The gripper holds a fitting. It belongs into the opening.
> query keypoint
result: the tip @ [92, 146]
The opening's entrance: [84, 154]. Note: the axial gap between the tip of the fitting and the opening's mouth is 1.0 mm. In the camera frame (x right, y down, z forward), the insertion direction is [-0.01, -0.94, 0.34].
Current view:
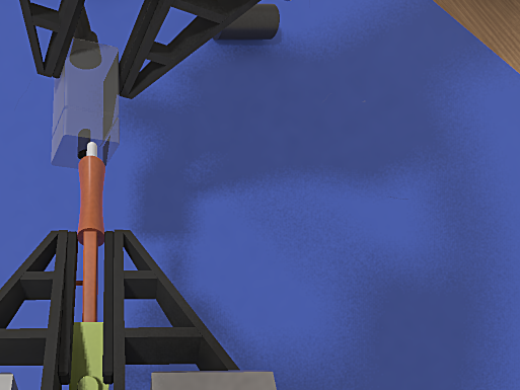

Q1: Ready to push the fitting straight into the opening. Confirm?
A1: No. Roll the fitting 18° clockwise, as seen from its back end. Move the fitting 1.6 mm left and 5.1 mm farther from the camera. Then push it straight in.
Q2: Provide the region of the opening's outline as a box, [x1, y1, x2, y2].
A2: [77, 149, 90, 159]
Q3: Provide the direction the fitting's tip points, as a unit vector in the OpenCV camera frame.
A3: [-0.01, -0.94, 0.34]
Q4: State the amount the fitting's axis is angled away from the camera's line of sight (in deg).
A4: 61
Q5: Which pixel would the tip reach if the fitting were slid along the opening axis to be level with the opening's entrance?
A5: [92, 142]
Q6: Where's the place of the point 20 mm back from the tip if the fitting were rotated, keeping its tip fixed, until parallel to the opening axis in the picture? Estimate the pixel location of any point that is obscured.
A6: [91, 241]
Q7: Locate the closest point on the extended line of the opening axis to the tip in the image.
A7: [84, 158]
